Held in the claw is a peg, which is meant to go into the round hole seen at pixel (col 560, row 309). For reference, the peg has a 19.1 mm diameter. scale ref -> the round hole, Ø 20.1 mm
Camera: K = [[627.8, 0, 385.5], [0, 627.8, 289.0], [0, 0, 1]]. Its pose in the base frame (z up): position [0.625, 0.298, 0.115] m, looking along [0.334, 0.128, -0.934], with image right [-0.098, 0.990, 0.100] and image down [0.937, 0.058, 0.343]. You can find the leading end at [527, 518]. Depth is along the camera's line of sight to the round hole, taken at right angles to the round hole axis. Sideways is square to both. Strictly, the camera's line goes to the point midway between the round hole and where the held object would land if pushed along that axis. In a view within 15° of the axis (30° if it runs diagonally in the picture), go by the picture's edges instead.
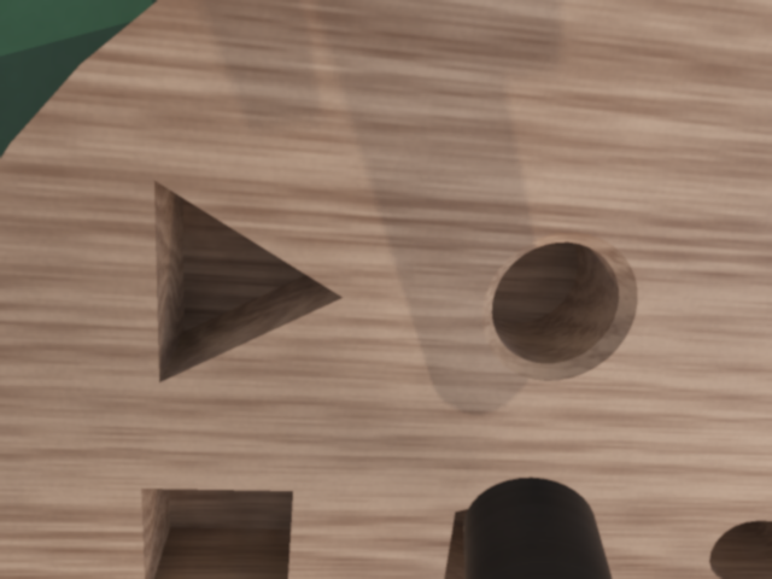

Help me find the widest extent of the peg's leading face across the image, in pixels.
102 px
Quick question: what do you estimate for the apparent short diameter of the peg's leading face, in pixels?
77 px
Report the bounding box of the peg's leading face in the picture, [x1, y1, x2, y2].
[476, 479, 579, 556]
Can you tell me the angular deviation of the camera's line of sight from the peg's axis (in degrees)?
44.0°
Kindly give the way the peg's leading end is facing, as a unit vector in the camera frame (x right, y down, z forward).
[0.09, -0.40, 0.91]
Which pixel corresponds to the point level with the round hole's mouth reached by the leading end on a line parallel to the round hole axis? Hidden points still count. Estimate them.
[506, 472]
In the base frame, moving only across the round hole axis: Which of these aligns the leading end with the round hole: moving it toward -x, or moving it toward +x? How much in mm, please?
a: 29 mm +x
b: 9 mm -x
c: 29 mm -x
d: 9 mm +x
c
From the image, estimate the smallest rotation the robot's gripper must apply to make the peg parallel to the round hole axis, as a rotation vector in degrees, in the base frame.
[-11, -5, 0]
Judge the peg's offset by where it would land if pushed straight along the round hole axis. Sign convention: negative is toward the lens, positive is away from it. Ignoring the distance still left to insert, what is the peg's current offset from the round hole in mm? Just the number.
21
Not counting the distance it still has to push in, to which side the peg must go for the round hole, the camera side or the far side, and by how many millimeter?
To the camera side, 21 mm.
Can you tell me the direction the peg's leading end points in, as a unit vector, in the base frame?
[-0.08, 0.19, -0.98]
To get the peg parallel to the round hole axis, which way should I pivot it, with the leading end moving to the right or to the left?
Left
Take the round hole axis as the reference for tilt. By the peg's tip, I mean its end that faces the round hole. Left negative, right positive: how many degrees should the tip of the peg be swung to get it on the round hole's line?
-11.4°
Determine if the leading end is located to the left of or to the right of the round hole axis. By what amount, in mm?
Left, 21 mm
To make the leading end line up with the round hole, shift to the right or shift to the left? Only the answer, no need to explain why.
Right
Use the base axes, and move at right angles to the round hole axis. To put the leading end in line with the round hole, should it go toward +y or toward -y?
+y
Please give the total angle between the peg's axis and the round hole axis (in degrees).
11.8°
